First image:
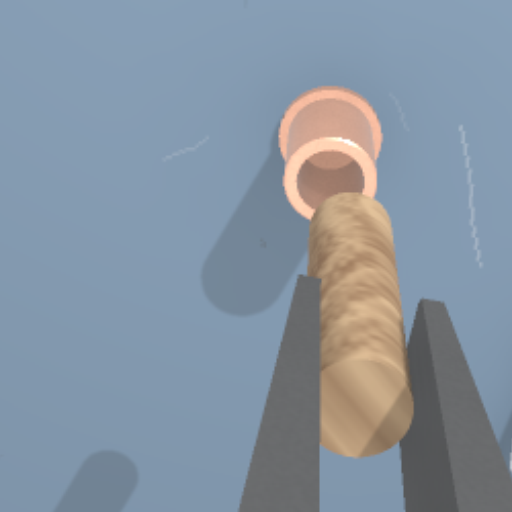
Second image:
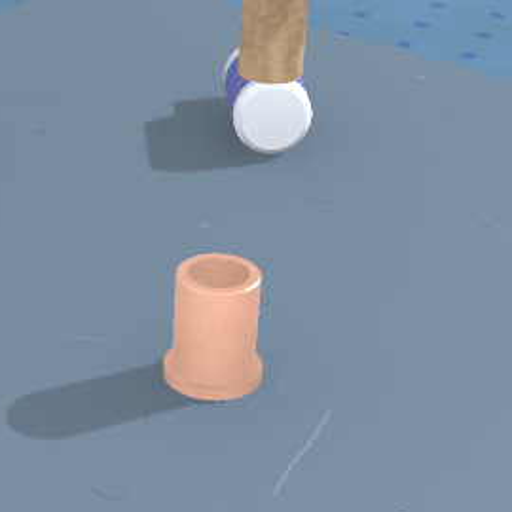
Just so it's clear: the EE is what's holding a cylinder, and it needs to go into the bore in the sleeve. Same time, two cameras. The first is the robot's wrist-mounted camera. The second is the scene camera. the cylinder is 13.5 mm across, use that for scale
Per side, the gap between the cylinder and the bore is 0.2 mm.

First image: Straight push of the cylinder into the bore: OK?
No. Shift the cylinder 3.4 mm to the left and 10.8 mm further from the camera. Then push it straight in.
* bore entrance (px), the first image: (330, 182)
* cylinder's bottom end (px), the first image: (350, 230)
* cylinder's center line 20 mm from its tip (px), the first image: (353, 293)
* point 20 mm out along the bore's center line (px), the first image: (330, 226)
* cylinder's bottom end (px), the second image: (269, 71)
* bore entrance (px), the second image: (218, 272)
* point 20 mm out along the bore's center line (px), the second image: (223, 190)
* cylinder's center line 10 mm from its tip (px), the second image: (273, 24)
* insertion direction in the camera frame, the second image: [-0.03, 0.80, 0.60]
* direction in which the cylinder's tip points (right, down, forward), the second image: [-0.03, 0.80, 0.60]
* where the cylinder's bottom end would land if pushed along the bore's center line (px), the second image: (255, 258)
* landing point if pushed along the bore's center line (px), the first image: (346, 132)
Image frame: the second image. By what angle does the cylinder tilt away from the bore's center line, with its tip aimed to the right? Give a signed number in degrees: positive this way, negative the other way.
0
